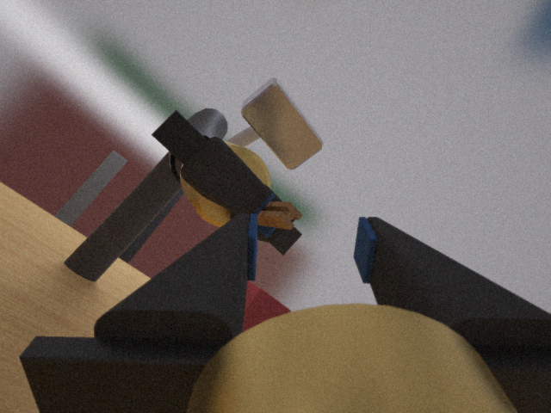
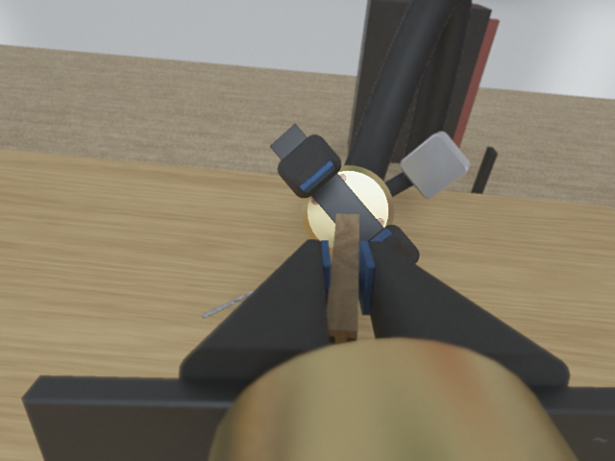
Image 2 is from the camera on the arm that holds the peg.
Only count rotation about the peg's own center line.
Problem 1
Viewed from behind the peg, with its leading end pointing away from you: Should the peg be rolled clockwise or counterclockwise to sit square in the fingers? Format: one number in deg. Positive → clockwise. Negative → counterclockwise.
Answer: 4
